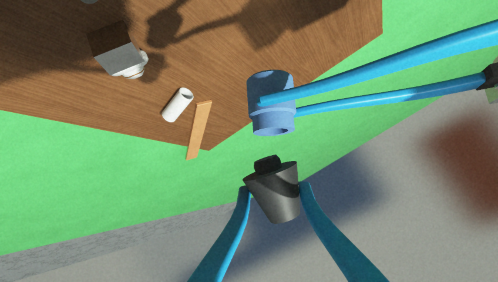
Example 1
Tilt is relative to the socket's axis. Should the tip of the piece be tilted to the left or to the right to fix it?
The tip should be tilted to the right.
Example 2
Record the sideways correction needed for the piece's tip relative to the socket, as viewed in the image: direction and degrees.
Right, 14°
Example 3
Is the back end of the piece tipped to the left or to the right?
right
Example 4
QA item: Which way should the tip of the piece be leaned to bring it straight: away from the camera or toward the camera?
The tip should be leaned 13° away from the camera.
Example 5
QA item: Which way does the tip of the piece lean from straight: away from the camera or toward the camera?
The tip leans 13° toward the camera.
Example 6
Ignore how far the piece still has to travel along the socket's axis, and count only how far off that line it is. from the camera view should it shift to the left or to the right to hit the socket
to the right
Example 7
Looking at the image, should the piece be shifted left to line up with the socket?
No
